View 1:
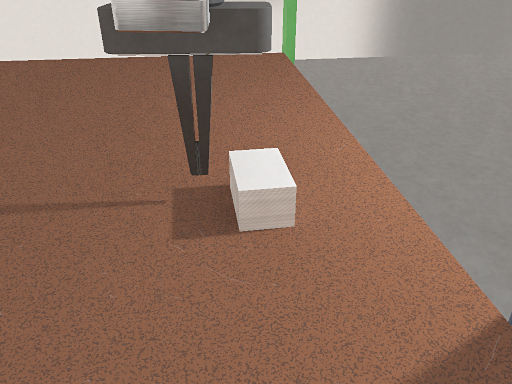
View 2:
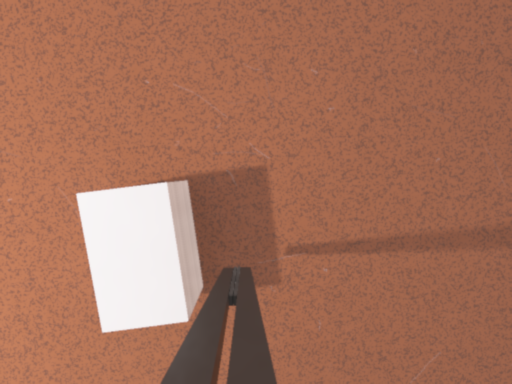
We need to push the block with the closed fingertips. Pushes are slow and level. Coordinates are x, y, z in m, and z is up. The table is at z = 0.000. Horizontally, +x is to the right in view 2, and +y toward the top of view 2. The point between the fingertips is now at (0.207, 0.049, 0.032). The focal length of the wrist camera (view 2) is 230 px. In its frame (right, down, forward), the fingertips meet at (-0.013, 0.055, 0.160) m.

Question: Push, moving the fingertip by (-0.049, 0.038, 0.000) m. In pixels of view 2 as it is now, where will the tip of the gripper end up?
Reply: (163, 217)

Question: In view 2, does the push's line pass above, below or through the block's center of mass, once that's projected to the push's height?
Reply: Above it

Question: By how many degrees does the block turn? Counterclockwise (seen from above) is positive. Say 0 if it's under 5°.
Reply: 23

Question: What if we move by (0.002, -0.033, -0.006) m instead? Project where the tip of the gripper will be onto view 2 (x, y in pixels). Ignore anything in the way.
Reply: (240, 311)

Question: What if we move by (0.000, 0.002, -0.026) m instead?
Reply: (239, 255)

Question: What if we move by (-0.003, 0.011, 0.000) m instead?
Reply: (232, 256)

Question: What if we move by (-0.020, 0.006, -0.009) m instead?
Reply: (210, 257)

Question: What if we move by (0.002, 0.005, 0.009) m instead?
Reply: (240, 269)

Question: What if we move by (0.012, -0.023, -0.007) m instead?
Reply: (253, 296)
